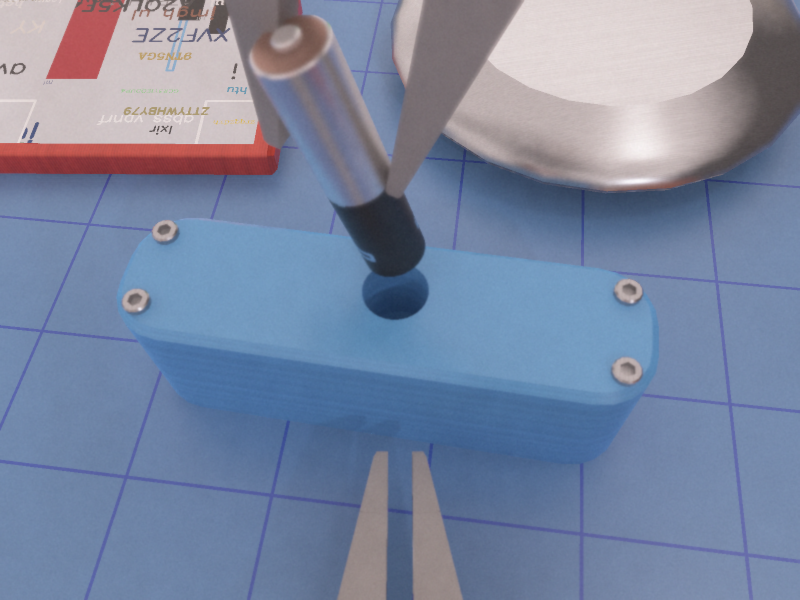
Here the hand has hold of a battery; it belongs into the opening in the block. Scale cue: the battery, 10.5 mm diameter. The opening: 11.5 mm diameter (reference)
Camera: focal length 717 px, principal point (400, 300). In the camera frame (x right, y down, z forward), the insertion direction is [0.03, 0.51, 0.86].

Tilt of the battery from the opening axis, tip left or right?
Right

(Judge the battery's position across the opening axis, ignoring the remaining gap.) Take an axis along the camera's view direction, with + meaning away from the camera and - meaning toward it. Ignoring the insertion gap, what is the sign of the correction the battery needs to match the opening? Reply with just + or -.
-

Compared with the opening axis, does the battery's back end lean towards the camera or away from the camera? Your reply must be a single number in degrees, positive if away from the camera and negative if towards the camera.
1

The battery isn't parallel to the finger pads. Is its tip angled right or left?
Right

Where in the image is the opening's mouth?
(395, 290)

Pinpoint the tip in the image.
(395, 251)

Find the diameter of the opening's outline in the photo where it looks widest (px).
67 px

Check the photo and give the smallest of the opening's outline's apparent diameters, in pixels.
57 px

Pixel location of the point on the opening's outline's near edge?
(397, 319)

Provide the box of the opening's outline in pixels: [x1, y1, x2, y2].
[361, 262, 429, 319]

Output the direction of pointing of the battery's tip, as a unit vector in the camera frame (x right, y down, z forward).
[0.28, 0.50, 0.82]

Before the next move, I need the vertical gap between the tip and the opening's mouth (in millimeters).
5.1 mm

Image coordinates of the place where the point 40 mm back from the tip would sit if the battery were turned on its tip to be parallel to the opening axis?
(383, 60)
